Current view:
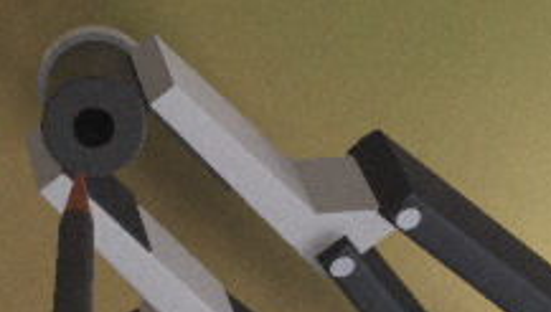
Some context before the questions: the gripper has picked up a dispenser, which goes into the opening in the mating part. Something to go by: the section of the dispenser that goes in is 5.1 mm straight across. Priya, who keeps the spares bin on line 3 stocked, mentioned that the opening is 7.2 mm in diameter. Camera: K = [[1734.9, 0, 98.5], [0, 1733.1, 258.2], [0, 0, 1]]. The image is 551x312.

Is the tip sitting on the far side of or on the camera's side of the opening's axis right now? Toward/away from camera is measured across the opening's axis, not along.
Far side
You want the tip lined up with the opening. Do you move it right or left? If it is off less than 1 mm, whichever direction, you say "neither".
Right
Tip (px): (79, 173)
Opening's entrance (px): (93, 127)
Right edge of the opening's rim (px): (114, 128)
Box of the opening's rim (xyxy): [72, 107, 114, 147]
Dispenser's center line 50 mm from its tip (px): (73, 293)
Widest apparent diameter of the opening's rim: 43 px
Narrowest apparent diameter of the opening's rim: 40 px
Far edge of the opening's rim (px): (92, 147)
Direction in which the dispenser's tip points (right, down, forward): [0.01, -0.37, 0.93]
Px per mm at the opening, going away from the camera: 5.6
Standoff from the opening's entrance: 0.0163 m
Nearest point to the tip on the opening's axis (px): (92, 158)
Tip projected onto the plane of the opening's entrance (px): (80, 142)
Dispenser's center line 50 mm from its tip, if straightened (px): (73, 293)
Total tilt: 0°
